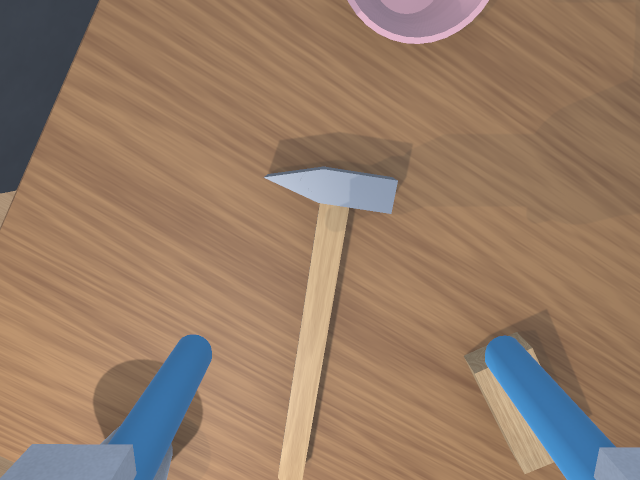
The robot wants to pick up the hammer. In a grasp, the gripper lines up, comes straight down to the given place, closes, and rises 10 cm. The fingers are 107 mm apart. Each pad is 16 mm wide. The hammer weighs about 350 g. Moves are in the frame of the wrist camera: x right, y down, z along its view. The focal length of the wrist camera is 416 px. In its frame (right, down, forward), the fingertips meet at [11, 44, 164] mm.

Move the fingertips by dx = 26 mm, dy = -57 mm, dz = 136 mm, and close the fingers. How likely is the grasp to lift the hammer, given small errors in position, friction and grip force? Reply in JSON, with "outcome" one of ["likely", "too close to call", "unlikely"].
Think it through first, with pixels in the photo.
Open fingertips: [297, 222] and [445, 222]
Their height above the table: 14 mm
Way in: clear.
The fingers overlap it by 3 mm from their tips.
Width at the pads: 20 mm
Once gripped, the pads press on it head-on.
Weight: about 350 g
Center of mass: [336, 214], 7 mm horizontally from the middle of where it's gripped
The pads can hold that.
Answer: {"outcome": "likely"}

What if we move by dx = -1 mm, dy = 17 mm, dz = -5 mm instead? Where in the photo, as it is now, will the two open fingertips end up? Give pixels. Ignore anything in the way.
[206, 399] and [487, 400]

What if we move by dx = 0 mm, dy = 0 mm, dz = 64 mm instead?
[242, 320] and [438, 321]

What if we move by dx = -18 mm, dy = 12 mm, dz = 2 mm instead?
[167, 380] and [436, 381]

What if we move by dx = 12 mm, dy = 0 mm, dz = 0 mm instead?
[241, 351] and [513, 353]
